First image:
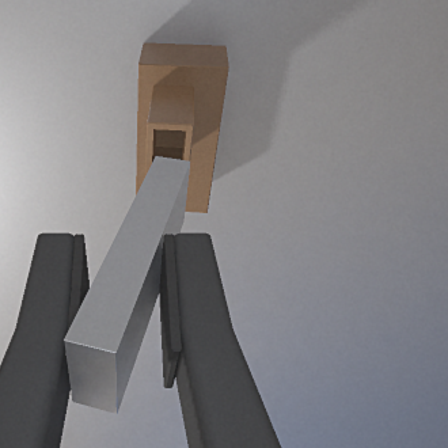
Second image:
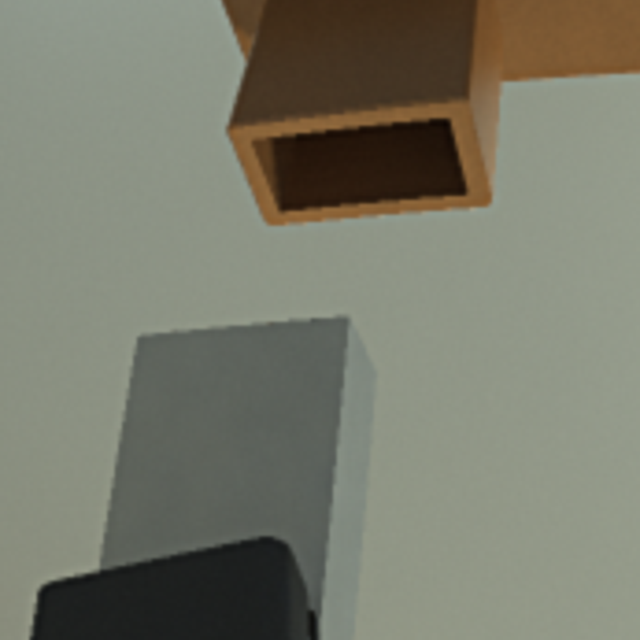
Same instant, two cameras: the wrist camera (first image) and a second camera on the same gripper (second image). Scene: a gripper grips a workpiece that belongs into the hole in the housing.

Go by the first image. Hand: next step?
Tilt the workpiece's tail end 11° right, pivoting on its tip. Move the workpiece 1 mm left and 6 mm farther from the camera. Then guide it straight in.
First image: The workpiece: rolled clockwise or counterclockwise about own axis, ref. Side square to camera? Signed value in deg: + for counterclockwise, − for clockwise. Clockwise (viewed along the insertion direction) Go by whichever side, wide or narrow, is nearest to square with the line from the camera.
15
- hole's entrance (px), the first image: x=167, y=159
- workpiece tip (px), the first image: x=170, y=189
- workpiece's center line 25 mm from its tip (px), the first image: x=147, y=246
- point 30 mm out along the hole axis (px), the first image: x=163, y=214
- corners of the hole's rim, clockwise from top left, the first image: x=153, y=129, x=186, y=130, x=181, y=186, x=151, y=184
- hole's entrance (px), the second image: x=360, y=166
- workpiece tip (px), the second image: x=258, y=352
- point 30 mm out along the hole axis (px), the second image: x=319, y=389
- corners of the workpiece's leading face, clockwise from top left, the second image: x=137, y=334, x=349, y=315, x=376, y=371, x=176, y=386
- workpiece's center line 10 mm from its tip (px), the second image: x=245, y=452
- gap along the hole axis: 26 mm
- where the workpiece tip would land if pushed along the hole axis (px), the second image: x=301, y=161
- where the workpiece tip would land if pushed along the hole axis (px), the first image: x=173, y=143
